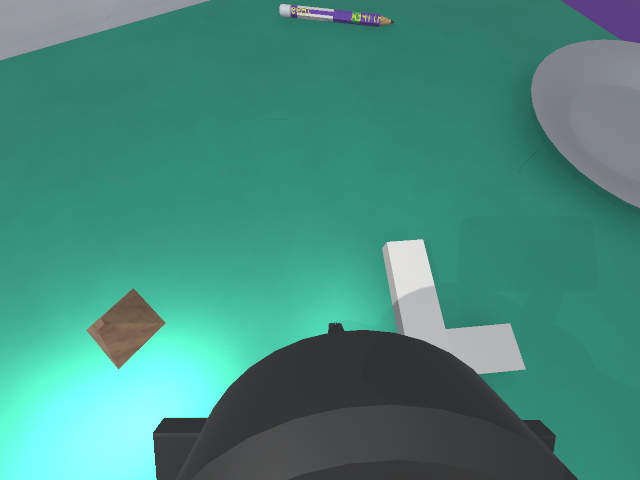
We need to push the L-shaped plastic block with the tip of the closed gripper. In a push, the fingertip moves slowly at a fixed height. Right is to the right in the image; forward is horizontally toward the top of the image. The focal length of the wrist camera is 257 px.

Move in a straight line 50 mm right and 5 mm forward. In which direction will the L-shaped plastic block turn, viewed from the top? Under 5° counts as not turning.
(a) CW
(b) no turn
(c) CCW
b
